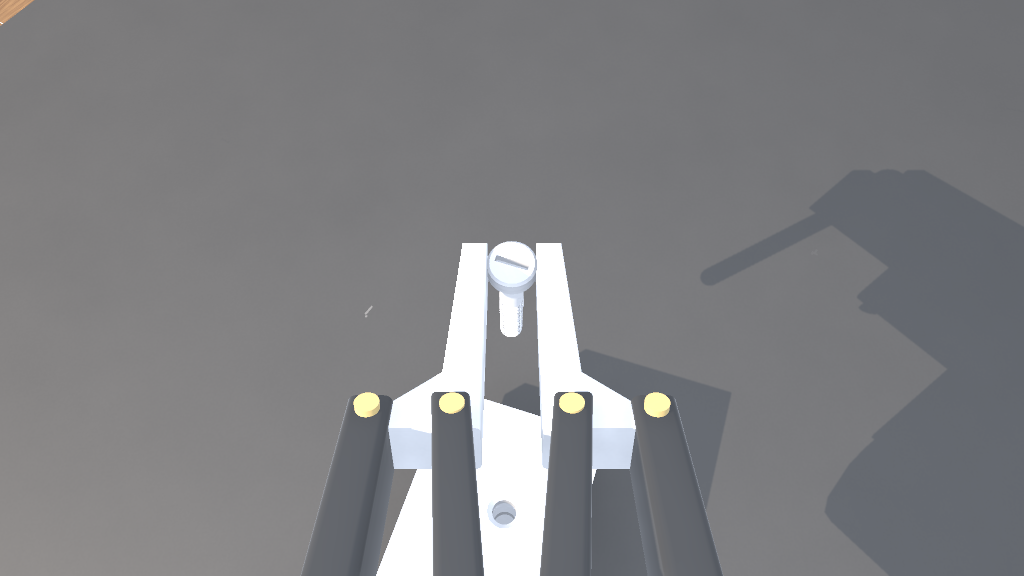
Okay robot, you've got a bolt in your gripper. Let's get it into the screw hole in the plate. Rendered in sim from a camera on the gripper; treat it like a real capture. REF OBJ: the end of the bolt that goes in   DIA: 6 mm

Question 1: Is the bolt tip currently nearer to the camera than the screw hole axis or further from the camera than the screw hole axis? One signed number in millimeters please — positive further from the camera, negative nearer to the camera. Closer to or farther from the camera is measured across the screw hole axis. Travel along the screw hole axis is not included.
+45.2

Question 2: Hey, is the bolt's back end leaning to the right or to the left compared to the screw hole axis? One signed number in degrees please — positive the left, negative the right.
0

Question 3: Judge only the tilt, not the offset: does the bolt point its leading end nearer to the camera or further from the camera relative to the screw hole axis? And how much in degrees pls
4 degrees further

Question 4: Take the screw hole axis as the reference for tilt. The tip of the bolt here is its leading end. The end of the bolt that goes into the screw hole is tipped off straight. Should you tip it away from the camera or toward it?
toward
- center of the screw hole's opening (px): (504, 511)
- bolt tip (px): (511, 327)
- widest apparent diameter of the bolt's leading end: 21 px
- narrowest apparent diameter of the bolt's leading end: 20 px
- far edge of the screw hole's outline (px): (504, 498)
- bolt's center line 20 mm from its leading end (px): (511, 298)
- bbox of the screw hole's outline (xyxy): [492, 498, 516, 523]
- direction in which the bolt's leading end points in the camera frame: [-0.01, 0.40, 0.92]
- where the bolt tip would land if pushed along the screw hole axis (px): (511, 350)
